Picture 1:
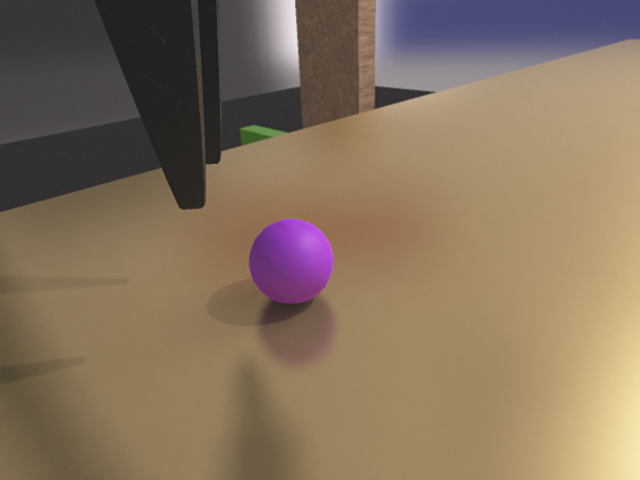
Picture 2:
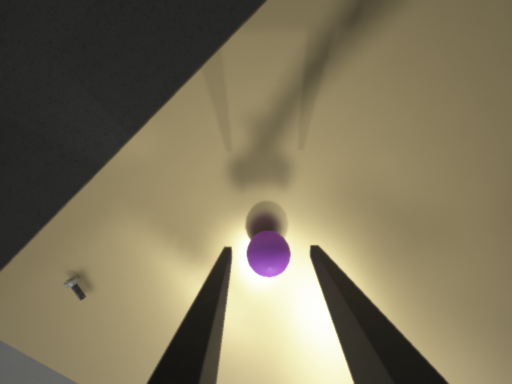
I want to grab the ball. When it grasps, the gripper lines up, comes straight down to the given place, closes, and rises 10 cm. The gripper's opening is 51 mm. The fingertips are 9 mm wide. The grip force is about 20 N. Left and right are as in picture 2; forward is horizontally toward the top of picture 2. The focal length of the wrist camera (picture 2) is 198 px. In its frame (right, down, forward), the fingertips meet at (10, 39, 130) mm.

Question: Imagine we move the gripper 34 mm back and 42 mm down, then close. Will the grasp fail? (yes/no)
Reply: no

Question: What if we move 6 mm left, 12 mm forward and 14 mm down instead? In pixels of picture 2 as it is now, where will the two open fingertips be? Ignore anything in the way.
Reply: (225, 224) and (297, 222)

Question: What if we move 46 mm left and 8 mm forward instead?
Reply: (160, 240) and (239, 239)

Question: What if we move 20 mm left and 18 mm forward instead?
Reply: (199, 226) and (281, 225)

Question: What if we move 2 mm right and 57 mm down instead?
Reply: (240, 213) and (295, 213)

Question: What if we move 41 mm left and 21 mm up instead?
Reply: (154, 275) and (246, 273)

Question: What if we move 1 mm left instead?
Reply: (231, 251) and (308, 249)

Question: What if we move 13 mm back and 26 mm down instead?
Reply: (236, 245) and (299, 244)

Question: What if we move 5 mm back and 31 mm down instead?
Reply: (236, 232) and (299, 231)
